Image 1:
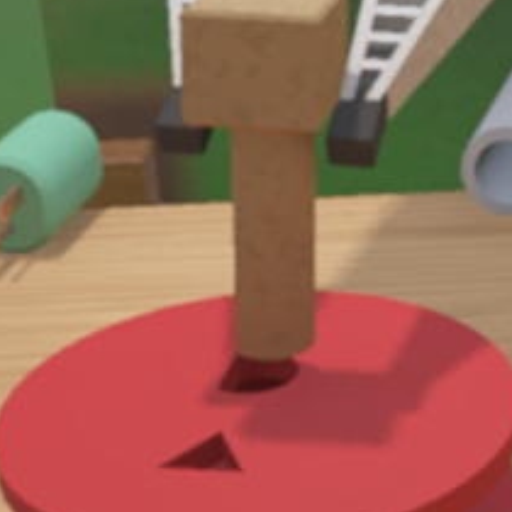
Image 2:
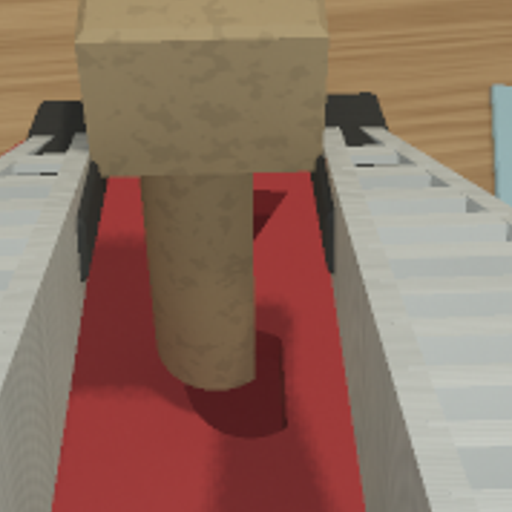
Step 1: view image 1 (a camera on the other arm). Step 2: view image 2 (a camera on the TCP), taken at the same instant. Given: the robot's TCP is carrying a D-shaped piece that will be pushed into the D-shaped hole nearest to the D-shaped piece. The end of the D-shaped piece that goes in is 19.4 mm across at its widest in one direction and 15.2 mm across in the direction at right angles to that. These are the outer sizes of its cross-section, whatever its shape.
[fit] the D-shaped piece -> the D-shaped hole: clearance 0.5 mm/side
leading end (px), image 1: (270, 338)
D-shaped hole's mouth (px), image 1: (253, 371)
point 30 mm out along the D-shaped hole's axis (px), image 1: (240, 245)
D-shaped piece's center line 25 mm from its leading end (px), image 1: (269, 230)
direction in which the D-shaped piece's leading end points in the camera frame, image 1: [0.01, 0.91, 0.41]
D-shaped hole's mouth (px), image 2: (247, 381)
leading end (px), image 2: (217, 336)
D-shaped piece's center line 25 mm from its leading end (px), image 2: (213, 234)
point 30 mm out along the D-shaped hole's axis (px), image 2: (261, 266)
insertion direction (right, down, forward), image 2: [-0.07, 0.73, 0.68]
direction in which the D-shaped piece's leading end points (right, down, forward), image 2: [0.00, 0.73, 0.68]
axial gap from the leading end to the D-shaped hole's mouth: 9.4 mm
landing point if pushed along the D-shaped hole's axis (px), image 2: (214, 369)
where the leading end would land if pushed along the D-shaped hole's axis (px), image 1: (274, 377)
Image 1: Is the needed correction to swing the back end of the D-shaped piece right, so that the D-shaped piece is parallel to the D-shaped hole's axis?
no
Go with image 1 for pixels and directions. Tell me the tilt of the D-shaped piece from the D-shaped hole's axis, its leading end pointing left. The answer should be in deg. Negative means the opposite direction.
4.1
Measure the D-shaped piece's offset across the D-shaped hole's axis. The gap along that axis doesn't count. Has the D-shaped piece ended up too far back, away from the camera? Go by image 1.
No
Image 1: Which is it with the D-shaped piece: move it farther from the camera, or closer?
Move it farther from the camera, 3.6 mm.
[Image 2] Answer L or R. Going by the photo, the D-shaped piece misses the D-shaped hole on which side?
L
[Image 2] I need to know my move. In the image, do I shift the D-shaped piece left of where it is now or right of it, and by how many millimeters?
Right of it, 5.6 mm
